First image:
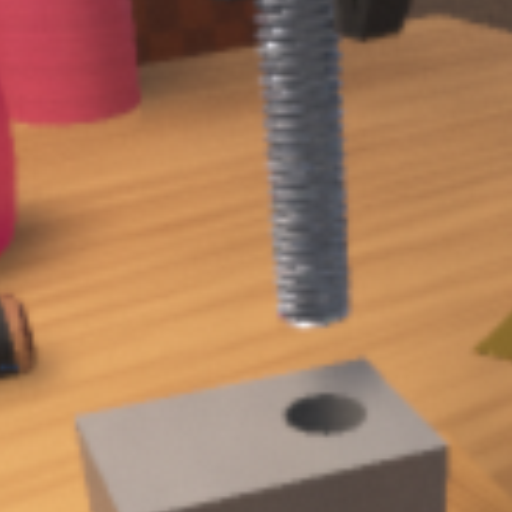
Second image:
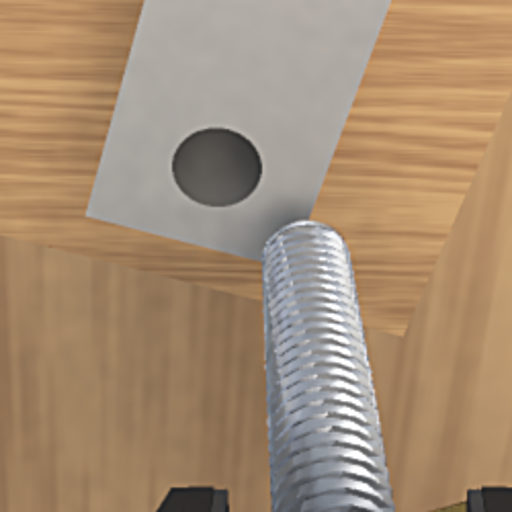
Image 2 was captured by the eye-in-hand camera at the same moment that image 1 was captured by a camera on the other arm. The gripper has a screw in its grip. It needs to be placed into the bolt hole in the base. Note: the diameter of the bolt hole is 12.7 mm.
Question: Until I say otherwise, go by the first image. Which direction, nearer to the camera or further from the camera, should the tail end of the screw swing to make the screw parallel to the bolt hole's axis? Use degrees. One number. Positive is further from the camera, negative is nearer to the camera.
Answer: -2

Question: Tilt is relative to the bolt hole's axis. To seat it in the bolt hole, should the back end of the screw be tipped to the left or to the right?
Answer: right

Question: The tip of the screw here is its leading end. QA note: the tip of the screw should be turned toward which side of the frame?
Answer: Left

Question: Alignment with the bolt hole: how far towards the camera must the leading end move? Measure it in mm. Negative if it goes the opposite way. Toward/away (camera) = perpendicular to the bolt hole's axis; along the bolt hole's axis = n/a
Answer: 15
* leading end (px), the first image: [314, 314]
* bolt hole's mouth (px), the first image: [325, 413]
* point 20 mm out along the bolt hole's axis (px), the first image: [323, 288]
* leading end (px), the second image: [305, 255]
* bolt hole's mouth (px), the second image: [217, 168]
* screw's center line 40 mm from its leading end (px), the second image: [330, 485]
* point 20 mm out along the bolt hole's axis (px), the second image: [205, 246]
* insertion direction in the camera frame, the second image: [-0.04, -0.39, 0.92]
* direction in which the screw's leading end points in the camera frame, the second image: [-0.08, -0.39, 0.92]
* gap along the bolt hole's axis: 9 mm
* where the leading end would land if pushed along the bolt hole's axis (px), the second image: [304, 218]
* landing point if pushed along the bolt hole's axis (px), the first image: [315, 369]

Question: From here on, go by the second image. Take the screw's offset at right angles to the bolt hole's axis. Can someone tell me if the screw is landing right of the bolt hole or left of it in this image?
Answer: It's landing right of it.
